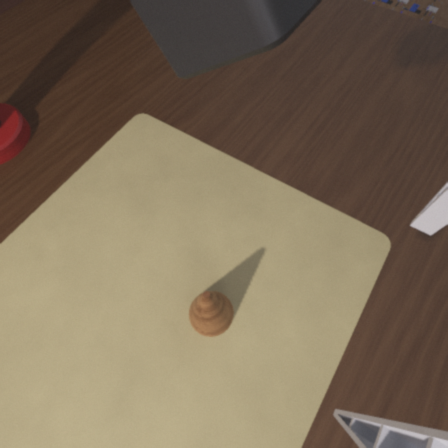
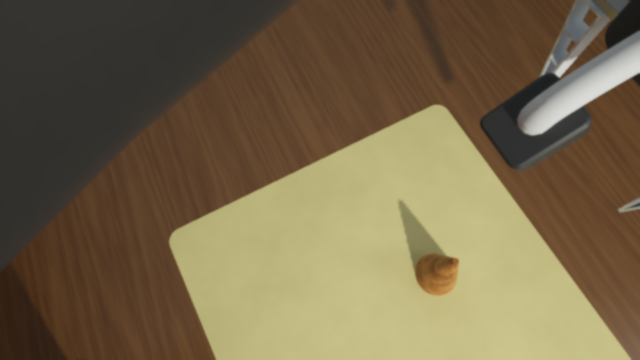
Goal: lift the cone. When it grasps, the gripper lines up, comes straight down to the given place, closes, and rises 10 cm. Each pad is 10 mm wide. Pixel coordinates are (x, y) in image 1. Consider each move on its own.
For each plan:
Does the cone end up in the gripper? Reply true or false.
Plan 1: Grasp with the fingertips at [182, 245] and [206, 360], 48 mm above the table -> false
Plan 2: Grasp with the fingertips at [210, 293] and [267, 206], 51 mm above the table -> false
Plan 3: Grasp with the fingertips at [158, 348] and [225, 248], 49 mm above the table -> false
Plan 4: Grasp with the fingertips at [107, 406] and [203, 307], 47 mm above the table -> false
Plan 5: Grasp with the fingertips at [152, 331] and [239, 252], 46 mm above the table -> false
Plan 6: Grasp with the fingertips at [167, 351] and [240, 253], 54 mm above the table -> true
